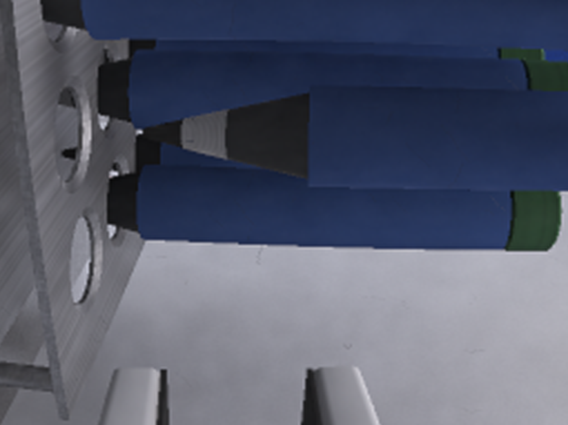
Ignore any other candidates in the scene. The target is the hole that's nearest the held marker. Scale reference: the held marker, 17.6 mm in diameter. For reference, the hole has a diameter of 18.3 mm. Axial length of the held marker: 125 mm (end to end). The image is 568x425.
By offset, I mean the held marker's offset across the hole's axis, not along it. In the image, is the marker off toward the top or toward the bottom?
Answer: Top
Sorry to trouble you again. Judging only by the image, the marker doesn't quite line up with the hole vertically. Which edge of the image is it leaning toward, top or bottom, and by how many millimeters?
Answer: Top, 0.6 mm
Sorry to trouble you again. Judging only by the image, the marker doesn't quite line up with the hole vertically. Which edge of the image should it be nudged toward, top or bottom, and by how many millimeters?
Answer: Bottom, 0.6 mm
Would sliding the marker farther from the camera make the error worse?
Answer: No
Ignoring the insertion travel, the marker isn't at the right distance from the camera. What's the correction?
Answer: Move it farther from the camera.
